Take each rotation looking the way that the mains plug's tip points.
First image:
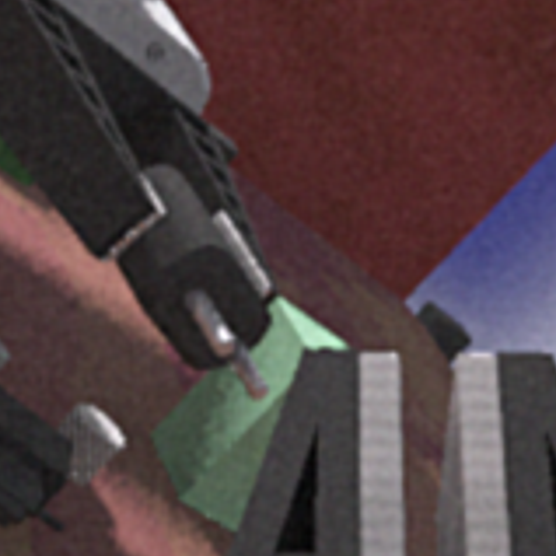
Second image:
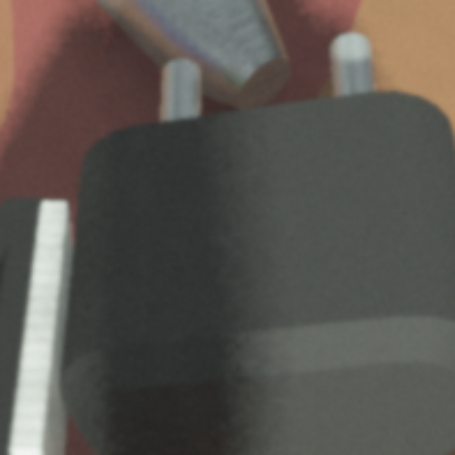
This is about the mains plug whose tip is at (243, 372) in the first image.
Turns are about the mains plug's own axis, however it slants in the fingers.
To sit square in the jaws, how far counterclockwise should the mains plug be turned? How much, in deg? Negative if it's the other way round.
-12.8
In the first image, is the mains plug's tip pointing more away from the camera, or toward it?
toward
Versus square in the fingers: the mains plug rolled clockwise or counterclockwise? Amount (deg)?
counterclockwise, 12.8 degrees
